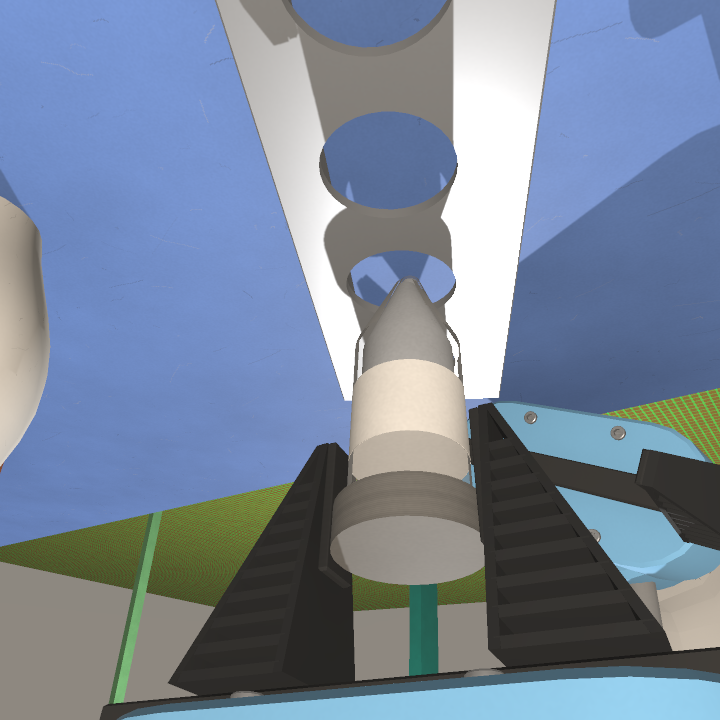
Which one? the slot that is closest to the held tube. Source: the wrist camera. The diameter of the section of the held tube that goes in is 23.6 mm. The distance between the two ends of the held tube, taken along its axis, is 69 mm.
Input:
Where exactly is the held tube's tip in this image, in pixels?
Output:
(406, 286)

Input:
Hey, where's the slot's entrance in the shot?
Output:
(401, 286)

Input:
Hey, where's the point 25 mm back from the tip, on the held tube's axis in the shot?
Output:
(407, 363)

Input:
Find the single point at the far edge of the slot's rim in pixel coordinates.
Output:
(400, 316)

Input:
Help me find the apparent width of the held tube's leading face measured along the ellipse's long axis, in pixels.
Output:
24

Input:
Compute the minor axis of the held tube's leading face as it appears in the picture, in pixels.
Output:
18

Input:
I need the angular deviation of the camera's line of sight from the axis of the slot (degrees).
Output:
53

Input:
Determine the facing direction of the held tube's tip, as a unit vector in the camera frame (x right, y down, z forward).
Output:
[0.04, -0.75, 0.66]

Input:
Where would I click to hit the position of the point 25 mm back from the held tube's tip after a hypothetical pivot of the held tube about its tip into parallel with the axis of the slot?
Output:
(405, 375)

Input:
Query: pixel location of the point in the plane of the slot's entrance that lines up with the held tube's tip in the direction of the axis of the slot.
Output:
(406, 284)

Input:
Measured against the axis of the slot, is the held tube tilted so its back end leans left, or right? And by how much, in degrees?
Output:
1 deg right

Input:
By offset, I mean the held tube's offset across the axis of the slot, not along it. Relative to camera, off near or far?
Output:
Near

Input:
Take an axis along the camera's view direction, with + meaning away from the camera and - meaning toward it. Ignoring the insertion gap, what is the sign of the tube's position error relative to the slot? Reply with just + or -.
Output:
-

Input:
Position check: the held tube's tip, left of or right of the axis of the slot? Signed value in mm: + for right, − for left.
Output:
+1.4

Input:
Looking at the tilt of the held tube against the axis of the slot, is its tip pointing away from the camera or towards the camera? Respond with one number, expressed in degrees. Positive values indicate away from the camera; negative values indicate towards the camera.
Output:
+11

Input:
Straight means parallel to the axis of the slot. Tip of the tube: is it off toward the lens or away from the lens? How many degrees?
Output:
Away from the lens, 11°
